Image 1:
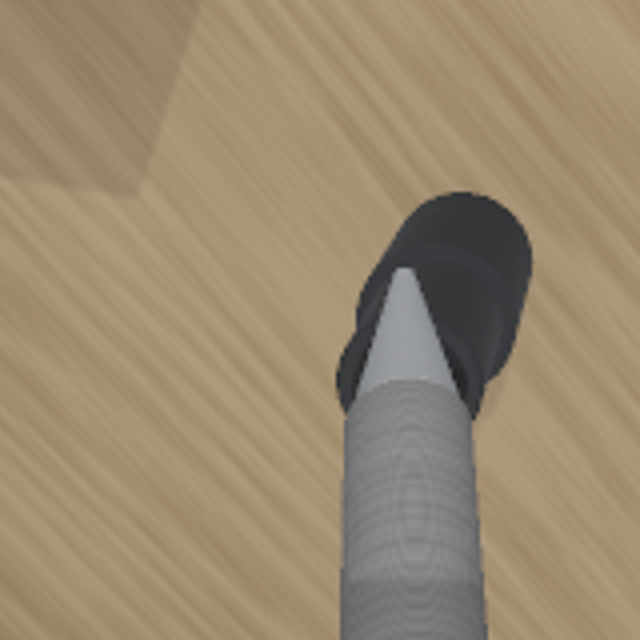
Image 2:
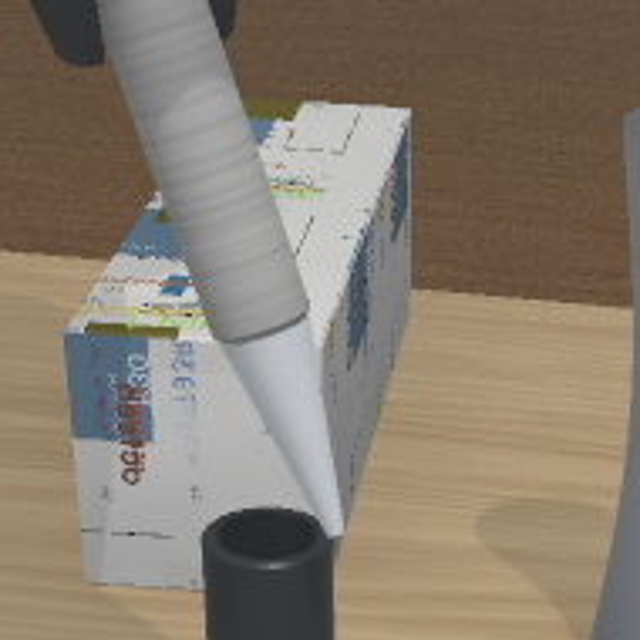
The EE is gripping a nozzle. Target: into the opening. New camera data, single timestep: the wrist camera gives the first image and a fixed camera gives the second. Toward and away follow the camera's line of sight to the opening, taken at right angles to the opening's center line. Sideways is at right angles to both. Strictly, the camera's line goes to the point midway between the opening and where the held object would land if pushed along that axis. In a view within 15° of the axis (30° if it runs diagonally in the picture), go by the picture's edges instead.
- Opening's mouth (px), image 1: (409, 385)
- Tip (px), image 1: (404, 275)
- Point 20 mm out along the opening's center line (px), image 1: (384, 443)
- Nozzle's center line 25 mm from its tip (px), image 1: (408, 415)
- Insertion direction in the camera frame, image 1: [-0.02, -0.29, 0.96]
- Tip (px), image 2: (335, 533)
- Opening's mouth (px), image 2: (267, 535)
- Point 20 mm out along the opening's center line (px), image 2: (262, 389)
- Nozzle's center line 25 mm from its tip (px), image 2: (267, 338)
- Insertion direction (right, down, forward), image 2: [-0.04, 0.82, 0.57]
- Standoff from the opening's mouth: 6.1 mm
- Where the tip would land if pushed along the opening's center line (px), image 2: (336, 577)
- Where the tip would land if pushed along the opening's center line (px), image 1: (411, 262)
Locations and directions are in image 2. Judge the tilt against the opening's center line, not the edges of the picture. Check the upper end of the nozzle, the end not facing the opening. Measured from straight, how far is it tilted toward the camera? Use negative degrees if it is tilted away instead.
-10.7°
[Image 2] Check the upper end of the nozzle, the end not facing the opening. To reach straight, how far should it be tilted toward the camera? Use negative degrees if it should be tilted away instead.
10.7°
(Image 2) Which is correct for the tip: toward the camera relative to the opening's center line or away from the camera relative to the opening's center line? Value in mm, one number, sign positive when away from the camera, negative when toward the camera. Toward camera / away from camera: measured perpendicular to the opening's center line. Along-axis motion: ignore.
-11.7
